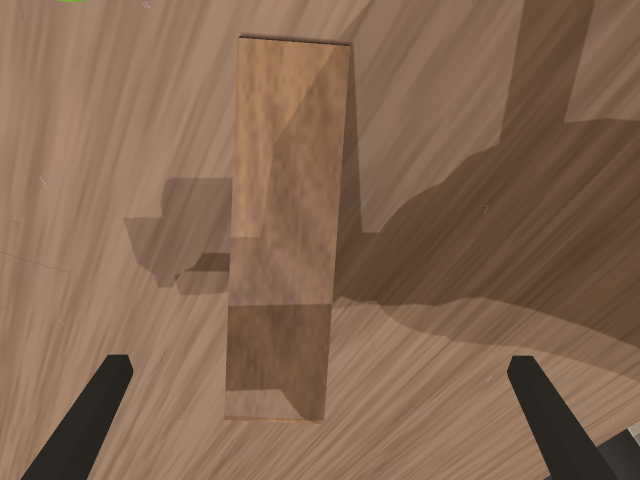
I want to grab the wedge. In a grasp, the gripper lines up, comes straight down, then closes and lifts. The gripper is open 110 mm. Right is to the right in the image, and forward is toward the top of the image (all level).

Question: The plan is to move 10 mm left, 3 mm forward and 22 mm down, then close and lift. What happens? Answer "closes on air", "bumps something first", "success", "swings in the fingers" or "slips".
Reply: success

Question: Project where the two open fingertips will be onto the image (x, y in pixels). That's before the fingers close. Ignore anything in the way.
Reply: (123, 304) and (455, 304)
